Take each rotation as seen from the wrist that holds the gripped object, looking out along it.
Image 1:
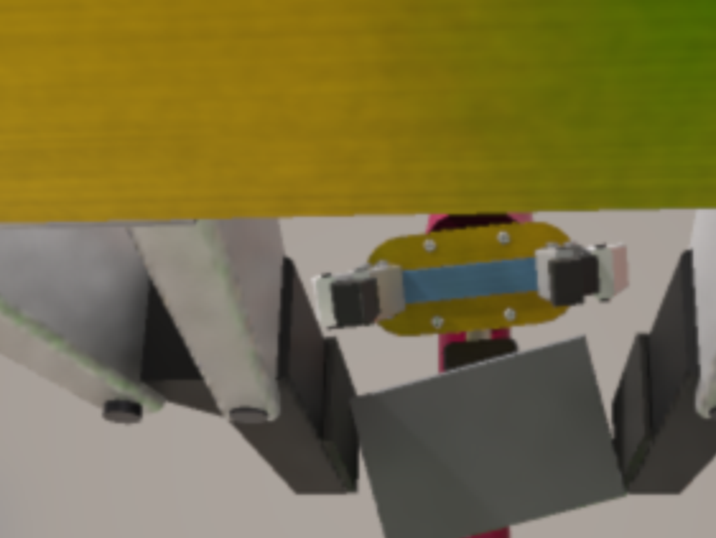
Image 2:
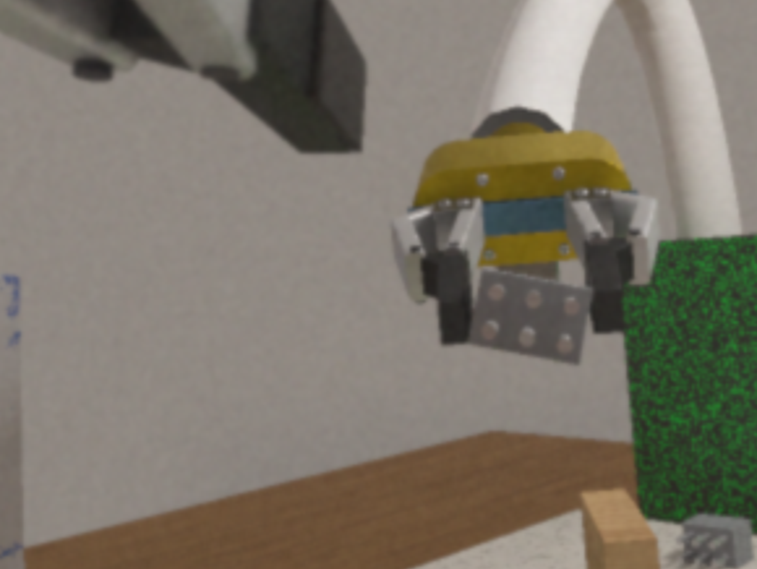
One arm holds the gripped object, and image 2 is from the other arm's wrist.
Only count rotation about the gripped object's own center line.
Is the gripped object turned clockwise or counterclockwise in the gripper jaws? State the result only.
counterclockwise
